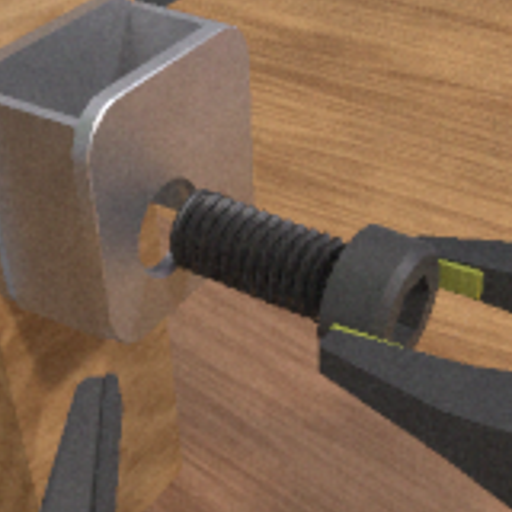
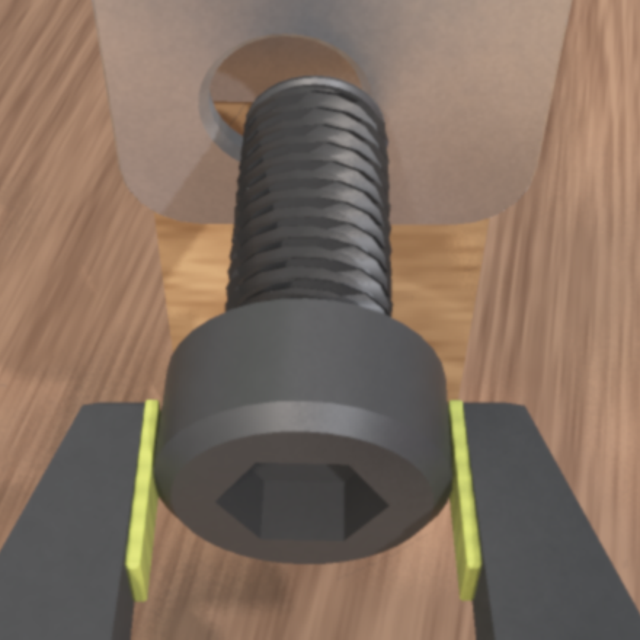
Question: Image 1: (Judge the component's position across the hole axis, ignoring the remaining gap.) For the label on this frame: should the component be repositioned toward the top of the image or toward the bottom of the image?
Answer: Bottom
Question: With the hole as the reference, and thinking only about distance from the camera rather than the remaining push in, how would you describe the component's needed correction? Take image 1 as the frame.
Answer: Closer to the camera
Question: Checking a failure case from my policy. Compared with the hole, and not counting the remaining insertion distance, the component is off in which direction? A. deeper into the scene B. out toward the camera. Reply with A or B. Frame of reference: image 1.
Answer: A
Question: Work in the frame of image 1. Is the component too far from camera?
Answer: Yes
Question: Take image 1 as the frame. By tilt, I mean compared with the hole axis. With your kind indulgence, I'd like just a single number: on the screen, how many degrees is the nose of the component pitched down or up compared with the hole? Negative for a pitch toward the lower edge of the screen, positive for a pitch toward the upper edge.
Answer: +2°
